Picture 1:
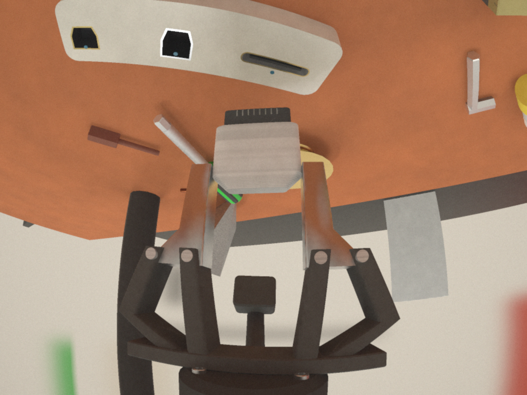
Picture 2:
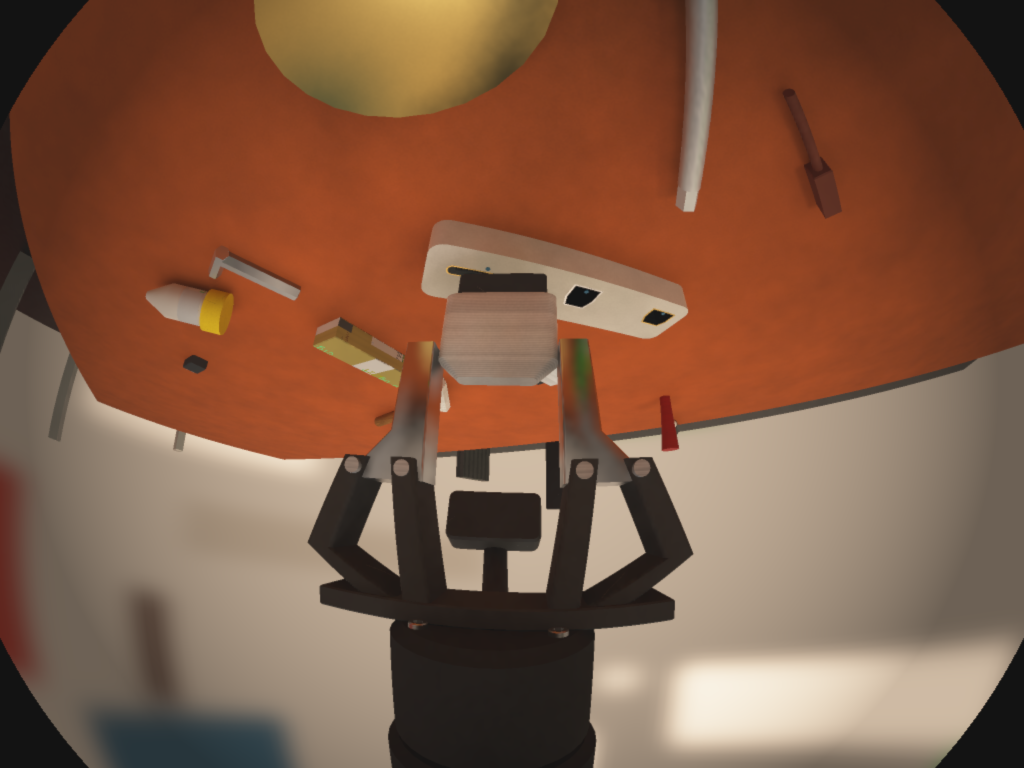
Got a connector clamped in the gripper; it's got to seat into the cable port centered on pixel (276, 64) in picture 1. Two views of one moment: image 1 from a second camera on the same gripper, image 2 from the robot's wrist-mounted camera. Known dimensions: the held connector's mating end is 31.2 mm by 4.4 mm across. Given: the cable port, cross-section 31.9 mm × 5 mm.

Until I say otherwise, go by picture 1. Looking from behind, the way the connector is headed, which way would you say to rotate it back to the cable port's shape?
Clockwise.

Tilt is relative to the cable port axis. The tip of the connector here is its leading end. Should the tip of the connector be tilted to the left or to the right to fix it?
The tip should be tilted to the right.

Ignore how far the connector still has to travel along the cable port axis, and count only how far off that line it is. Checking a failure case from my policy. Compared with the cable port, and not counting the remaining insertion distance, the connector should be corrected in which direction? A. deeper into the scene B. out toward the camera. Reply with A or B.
B

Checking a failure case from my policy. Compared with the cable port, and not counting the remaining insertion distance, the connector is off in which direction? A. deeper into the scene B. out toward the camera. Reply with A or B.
A

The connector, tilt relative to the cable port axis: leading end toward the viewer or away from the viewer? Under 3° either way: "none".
none
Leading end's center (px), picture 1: [257, 110]
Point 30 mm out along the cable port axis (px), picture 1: [276, 114]
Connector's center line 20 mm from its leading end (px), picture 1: [257, 146]
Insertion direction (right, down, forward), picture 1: [0.01, -0.93, 0.36]
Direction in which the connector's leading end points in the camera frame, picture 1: [-0.01, -0.94, 0.33]
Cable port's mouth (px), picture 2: [484, 276]
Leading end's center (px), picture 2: [503, 276]
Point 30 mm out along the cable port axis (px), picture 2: [480, 338]
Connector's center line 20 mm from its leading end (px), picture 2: [500, 323]
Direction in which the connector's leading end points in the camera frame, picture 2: [0.04, -0.93, 0.38]
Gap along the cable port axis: 14.1 mm
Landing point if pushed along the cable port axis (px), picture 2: [504, 248]
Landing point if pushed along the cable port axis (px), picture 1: [258, 90]
